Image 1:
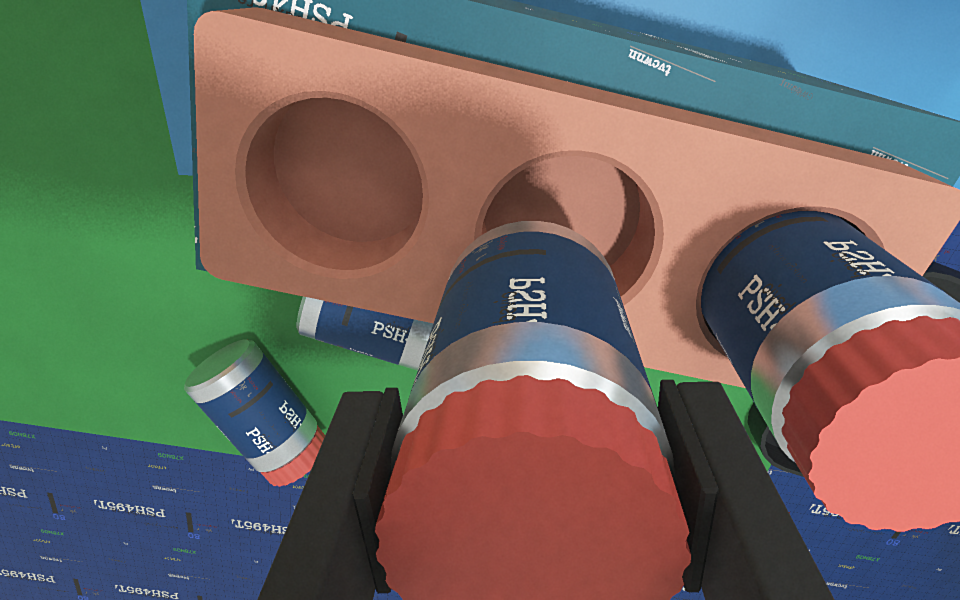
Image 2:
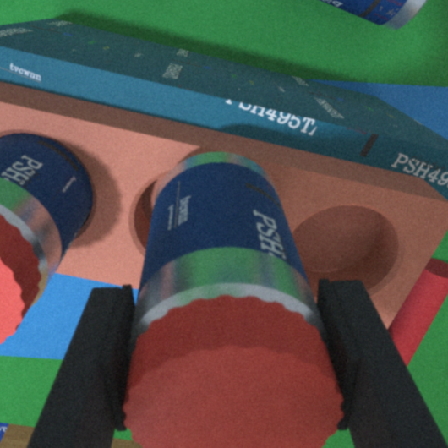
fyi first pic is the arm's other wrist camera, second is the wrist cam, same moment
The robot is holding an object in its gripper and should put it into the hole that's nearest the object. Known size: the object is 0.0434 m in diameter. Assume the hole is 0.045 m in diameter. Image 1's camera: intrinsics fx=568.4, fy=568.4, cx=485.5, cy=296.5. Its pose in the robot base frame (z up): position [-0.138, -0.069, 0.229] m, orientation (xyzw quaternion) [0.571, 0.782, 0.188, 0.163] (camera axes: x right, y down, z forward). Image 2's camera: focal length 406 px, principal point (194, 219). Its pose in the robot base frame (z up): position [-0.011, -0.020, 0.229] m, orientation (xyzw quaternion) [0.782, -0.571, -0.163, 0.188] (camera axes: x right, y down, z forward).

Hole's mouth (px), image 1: (567, 244)

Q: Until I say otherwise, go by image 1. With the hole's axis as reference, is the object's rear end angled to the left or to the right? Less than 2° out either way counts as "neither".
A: neither

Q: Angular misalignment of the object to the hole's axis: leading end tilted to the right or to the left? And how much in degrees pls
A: 1° right

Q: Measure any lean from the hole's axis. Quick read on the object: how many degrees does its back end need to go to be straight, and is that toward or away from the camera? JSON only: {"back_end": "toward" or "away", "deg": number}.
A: {"back_end": "away", "deg": 4}

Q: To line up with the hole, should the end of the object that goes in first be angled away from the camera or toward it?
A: toward
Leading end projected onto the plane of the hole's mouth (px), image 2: (216, 197)
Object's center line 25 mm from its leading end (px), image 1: (530, 348)
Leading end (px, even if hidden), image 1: (530, 299)
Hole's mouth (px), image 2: (191, 226)
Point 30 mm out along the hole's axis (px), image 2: (186, 272)
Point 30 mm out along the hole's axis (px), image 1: (579, 301)
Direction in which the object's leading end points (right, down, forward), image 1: [0.07, -0.42, 0.90]

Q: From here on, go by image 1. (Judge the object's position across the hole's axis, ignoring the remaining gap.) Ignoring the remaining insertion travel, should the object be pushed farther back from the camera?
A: No.

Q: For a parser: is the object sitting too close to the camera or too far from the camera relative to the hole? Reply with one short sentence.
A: It is too far from the camera.
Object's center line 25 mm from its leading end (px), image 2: (219, 248)
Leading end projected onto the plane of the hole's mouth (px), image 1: (529, 286)
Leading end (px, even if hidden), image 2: (216, 206)
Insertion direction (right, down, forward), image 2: [0.04, -0.48, 0.88]
